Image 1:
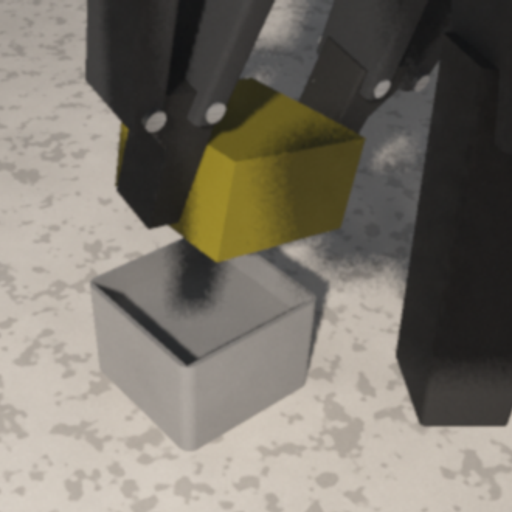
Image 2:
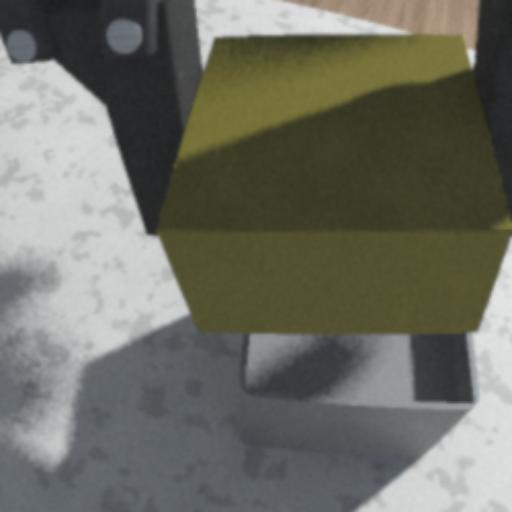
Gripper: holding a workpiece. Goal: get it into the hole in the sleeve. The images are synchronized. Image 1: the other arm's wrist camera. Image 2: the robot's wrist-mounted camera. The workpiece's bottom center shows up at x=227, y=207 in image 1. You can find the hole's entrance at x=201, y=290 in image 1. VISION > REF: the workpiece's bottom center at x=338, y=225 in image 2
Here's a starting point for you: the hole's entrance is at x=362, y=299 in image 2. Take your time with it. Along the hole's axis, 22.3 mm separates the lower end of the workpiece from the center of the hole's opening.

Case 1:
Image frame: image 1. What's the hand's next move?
Tilt the workpiece's rear end 8.4 degrees left and 6.5 degrees towards the camera, pivoting on its bottom. Move the workpiece 7 mm left and 5 mm towards the camera. Then guide it straight in.
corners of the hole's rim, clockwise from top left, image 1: x=91, y=281, x=213, y=227, x=314, y=298, x=186, y=366
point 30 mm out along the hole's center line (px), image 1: x=201, y=192
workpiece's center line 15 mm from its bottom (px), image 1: x=238, y=152
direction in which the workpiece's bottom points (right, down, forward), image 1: [-0.15, 0.79, 0.60]
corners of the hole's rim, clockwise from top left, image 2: x=265, y=205, x=452, y=227, x=474, y=403, x=245, y=388
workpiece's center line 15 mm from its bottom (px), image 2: x=337, y=161
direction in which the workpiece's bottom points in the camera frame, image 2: [0.01, 0.67, 0.74]
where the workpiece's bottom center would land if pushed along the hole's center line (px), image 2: x=319, y=295
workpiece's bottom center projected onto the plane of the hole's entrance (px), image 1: x=225, y=277
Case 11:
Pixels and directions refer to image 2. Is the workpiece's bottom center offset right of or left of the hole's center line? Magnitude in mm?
8 mm left
